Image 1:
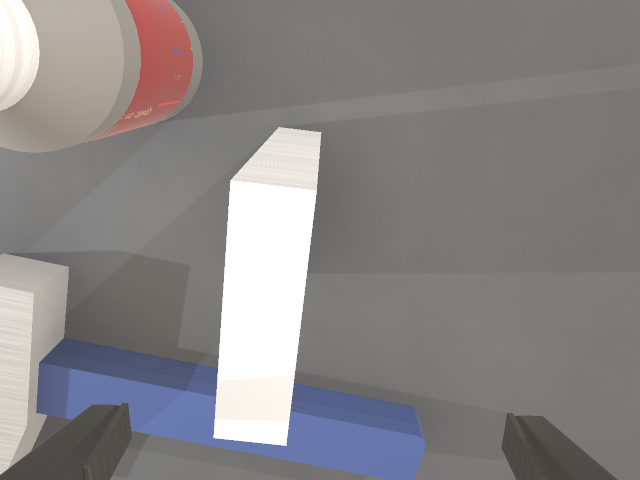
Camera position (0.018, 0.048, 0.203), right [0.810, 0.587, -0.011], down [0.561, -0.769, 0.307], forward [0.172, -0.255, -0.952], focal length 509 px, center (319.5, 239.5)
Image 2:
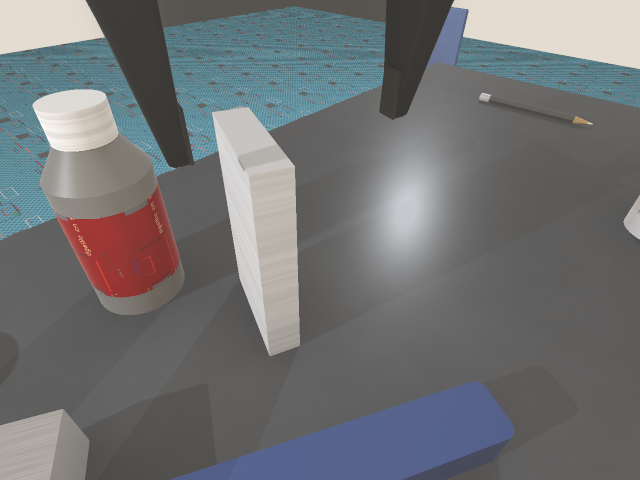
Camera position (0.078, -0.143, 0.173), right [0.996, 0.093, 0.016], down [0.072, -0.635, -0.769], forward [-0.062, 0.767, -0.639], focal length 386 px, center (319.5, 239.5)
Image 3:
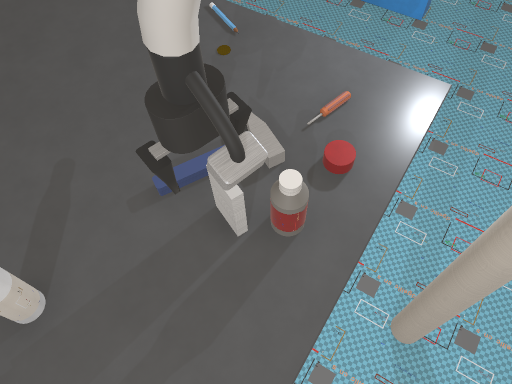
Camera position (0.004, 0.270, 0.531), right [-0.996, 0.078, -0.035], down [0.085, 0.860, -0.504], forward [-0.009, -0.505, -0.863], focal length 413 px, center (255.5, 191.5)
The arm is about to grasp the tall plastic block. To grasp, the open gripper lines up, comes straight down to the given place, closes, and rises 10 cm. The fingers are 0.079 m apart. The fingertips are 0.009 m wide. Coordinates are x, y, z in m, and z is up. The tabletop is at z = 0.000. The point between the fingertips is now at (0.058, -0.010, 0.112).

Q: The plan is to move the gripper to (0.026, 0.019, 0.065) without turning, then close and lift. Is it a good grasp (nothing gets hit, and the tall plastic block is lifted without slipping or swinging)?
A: Yes.
